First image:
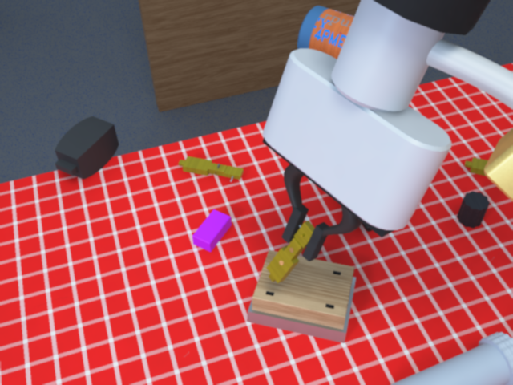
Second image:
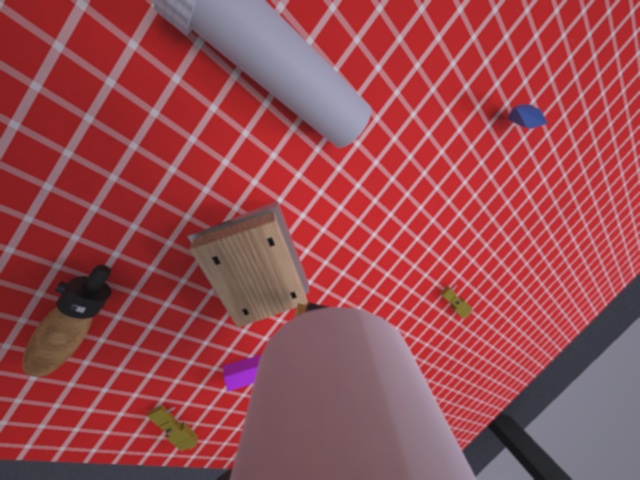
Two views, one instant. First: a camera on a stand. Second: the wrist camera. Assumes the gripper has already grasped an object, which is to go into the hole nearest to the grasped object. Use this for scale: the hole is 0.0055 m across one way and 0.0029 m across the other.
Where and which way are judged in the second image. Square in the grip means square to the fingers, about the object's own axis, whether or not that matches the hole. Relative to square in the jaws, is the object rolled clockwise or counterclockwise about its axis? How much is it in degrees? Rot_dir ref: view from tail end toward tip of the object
Can't tell exactly from this view: somewhere between 11.0° clockwise and 22.0° counterclockwise. A closer look or another angle would help.
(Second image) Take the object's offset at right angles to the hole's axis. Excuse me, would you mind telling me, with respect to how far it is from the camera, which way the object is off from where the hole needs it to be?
Too near the camera
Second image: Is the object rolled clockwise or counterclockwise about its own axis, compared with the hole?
Clockwise
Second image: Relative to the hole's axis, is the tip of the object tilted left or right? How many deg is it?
Unclear from this view: somewhere between 5.0° left and 27.0° right. I'd look again from closer, or from another side.
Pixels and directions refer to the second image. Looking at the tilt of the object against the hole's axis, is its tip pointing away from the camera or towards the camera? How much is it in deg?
Hard to tell from this view: probably between 13.0° away and 48.0° away. I'd look again from closer, or from another side.
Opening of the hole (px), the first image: (269, 293)
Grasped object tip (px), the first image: (271, 278)
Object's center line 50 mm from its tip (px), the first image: (305, 235)
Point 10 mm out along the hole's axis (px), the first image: (270, 283)
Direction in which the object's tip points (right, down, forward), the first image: [-0.41, 0.64, 0.65]
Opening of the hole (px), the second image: (293, 295)
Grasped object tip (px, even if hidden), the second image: (299, 311)
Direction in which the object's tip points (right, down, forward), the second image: [-0.09, -0.10, 0.99]
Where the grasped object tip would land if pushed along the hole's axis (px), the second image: (296, 293)
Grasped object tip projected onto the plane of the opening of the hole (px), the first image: (270, 295)
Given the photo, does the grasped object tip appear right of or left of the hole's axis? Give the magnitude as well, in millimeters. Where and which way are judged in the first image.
Right, 0.5 mm
